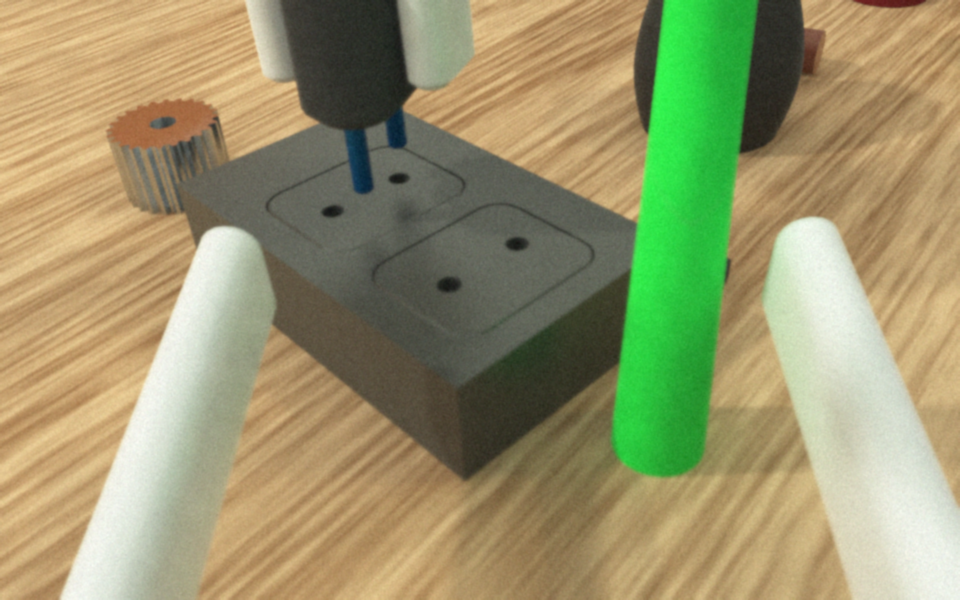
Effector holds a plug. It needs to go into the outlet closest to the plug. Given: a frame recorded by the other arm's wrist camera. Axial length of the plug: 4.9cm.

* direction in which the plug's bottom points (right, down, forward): [0.05, 0.76, 0.65]
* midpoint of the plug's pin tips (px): [381, 166]

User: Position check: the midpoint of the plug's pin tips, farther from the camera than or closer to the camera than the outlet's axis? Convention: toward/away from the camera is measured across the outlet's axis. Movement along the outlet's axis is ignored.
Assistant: closer

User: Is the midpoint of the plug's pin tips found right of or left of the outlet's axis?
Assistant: right

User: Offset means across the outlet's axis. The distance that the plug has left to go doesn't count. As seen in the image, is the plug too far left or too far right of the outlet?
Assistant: Too far right
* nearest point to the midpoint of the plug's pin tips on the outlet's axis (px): [362, 165]
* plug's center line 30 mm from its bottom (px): [363, 38]
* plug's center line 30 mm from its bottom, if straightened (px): [364, 36]

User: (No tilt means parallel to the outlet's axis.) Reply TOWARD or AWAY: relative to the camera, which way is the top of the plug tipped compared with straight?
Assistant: TOWARD

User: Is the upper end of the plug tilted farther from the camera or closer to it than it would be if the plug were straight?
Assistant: closer
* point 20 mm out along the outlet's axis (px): [354, 114]
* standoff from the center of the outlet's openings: 7.7 mm
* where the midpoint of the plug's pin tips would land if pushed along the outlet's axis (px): [385, 196]

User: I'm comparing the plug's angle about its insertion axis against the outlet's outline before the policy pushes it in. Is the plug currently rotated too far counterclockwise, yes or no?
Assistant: Yes.
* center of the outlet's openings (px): [366, 194]
